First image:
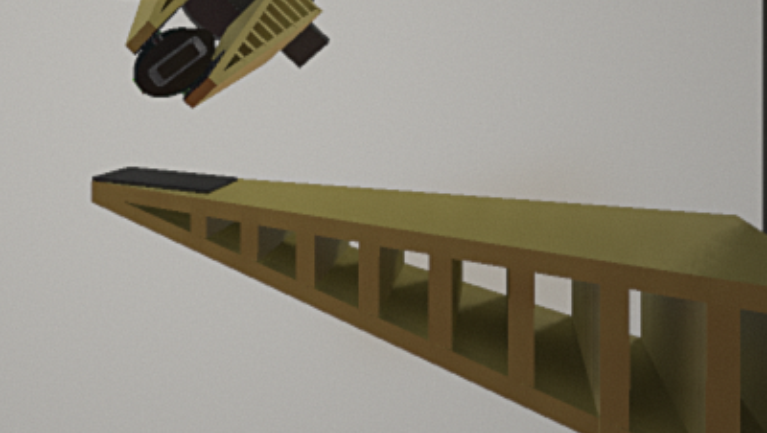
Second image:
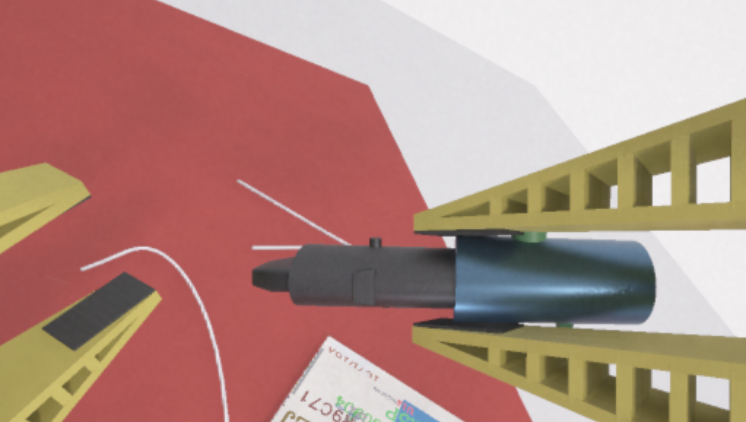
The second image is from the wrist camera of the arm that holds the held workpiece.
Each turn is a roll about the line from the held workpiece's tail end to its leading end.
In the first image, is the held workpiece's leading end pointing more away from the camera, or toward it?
toward
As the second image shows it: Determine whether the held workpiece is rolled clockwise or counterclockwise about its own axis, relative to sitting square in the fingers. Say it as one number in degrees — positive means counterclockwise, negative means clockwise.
10
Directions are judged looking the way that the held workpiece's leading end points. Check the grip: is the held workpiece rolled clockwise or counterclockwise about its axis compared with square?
counterclockwise
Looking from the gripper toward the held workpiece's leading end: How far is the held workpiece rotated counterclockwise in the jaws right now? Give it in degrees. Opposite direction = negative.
10
